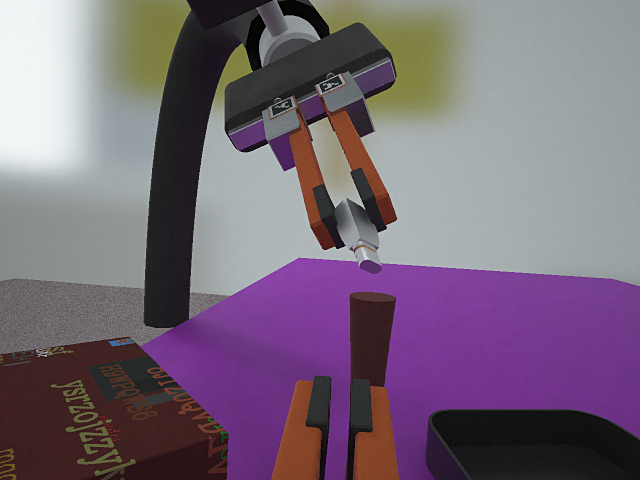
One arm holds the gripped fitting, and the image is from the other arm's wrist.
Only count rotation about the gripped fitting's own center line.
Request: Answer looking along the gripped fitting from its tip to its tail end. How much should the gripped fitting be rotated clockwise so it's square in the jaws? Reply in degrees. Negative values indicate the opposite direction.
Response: +30
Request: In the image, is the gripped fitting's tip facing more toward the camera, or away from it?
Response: Toward
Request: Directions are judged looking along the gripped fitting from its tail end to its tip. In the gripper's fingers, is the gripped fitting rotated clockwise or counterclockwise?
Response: Clockwise
